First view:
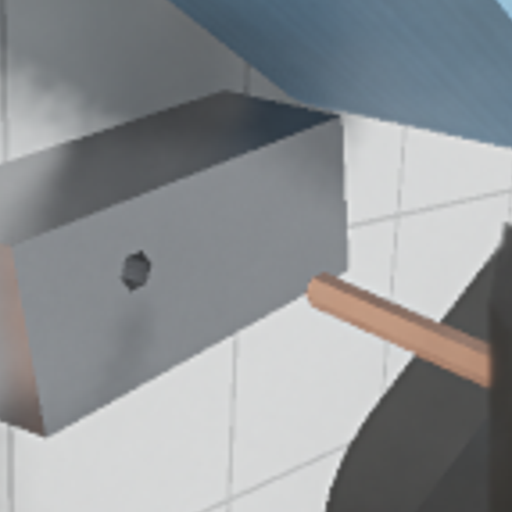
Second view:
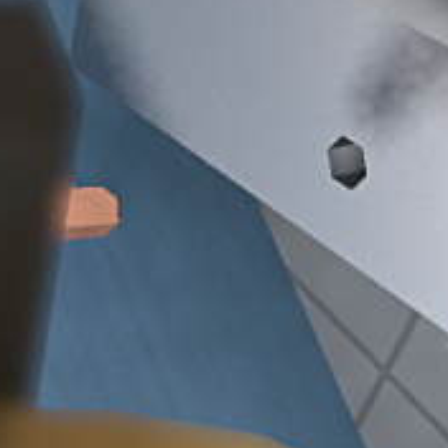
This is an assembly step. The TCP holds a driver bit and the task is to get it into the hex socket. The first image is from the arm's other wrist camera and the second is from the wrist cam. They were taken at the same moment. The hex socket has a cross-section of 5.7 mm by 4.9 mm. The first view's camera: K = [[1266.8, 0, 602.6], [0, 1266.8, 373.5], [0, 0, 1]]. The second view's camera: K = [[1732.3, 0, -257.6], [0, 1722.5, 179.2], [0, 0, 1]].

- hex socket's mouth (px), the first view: [136, 271]
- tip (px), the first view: [315, 288]
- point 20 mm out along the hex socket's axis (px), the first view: [255, 306]
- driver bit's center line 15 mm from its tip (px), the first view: [414, 332]
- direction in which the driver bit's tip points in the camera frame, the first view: [-0.87, -0.38, 0.30]
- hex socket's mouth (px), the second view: [346, 163]
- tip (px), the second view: [105, 211]
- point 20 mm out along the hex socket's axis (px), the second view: [189, 200]
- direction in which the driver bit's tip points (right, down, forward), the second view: [0.88, -0.05, 0.48]
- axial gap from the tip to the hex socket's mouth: 26.2 mm
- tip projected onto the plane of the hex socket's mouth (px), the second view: [311, 163]
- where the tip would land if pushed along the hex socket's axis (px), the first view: [158, 243]

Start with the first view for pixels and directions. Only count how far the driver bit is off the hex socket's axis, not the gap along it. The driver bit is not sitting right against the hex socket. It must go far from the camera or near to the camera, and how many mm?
Near to the camera, by 2.5 mm.

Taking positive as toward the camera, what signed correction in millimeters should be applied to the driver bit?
+2.5 mm

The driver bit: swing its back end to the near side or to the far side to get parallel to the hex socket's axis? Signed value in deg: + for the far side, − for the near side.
-5

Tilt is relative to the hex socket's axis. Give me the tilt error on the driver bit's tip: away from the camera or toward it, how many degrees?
Toward the camera, 5°

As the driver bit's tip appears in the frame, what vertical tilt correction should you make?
Tip tilted down

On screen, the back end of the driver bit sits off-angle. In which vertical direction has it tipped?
Down
